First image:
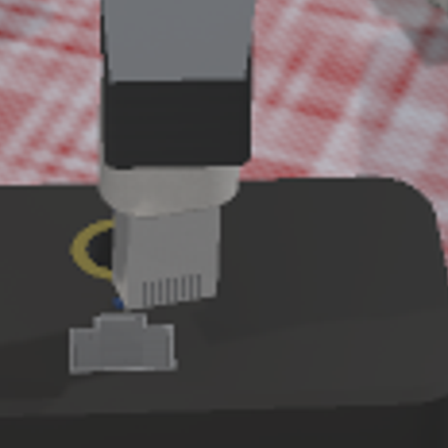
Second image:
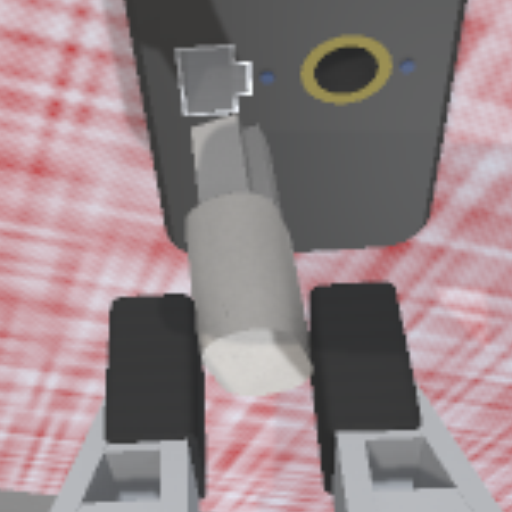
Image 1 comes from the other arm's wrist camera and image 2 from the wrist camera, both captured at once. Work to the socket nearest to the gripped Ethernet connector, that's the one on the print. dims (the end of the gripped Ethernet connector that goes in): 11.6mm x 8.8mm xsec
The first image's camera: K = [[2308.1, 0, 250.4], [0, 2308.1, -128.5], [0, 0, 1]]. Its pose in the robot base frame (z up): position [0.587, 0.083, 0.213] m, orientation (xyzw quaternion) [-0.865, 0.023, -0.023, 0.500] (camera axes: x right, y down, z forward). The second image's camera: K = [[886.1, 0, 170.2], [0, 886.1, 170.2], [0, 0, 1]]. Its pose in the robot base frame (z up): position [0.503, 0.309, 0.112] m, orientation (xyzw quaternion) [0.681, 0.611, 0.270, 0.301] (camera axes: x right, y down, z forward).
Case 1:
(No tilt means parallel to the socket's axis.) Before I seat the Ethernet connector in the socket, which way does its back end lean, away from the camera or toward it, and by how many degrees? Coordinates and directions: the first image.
Away from the camera, by 3.6 degrees.

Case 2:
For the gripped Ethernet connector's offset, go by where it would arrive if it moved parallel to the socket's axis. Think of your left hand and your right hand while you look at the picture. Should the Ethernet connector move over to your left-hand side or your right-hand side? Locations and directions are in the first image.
It should move over to the left-hand side.

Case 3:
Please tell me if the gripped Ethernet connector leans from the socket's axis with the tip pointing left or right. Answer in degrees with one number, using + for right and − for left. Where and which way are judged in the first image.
-1.9

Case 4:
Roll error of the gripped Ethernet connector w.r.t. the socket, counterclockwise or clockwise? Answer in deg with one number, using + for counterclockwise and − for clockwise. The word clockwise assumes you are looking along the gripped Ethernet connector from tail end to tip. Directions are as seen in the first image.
14.8

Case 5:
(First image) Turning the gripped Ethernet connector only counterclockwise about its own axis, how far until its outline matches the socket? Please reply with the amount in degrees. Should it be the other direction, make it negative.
-14.8

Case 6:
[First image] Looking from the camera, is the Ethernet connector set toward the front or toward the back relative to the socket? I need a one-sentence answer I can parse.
It is set toward the back.
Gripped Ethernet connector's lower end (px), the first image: (164, 288)
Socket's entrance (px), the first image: (121, 348)
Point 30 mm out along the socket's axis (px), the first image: (119, 156)
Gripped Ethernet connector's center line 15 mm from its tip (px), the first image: (167, 188)
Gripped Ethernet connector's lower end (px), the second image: (226, 145)
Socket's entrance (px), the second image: (207, 81)
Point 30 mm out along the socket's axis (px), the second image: (214, 249)
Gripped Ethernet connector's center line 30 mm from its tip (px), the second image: (253, 330)
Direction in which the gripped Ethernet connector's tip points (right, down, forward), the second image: [-0.07, -0.76, 0.65]
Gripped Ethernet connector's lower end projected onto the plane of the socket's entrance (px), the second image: (224, 107)
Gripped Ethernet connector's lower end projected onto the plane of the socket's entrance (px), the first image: (164, 336)

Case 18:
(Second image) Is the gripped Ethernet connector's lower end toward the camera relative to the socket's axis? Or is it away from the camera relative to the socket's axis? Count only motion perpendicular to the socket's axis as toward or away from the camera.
Away

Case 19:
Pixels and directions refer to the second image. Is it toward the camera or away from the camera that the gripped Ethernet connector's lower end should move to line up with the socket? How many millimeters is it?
Toward, 5 mm
